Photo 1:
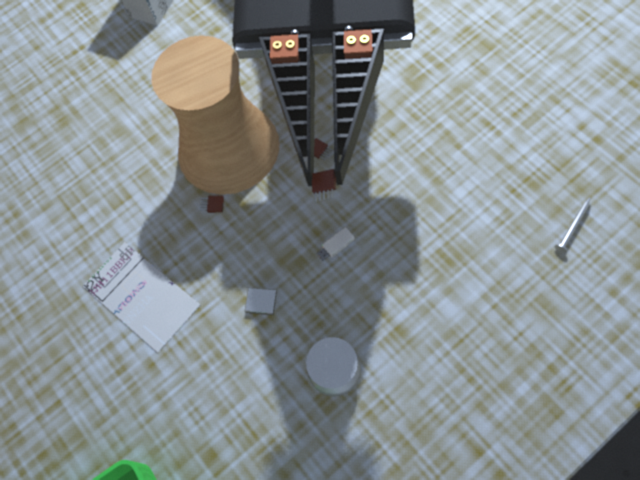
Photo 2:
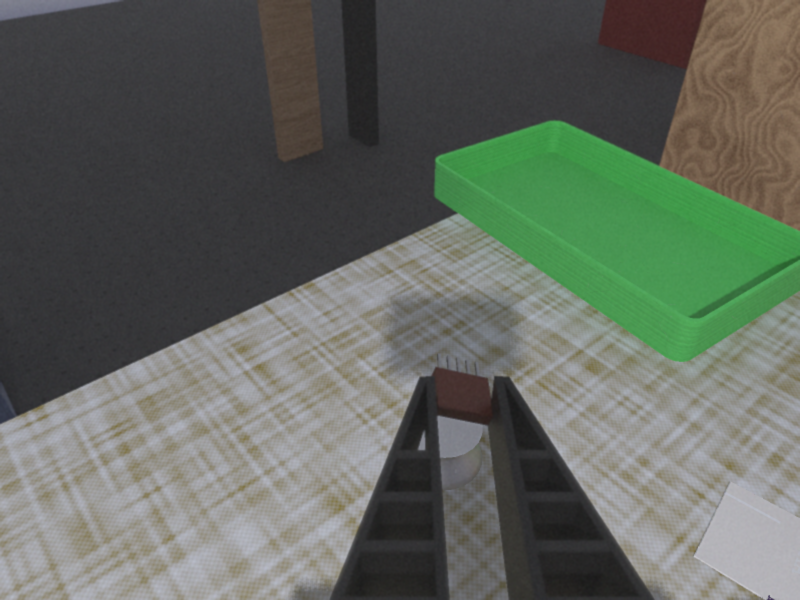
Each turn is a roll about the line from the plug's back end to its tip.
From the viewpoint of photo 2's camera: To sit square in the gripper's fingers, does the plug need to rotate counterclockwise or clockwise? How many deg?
18 degrees counterclockwise
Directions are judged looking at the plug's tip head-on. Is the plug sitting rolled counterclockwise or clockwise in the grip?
counterclockwise
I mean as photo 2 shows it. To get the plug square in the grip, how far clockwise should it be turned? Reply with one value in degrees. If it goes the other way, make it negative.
-18
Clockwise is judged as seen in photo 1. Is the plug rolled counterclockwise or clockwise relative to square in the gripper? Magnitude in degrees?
18 degrees counterclockwise
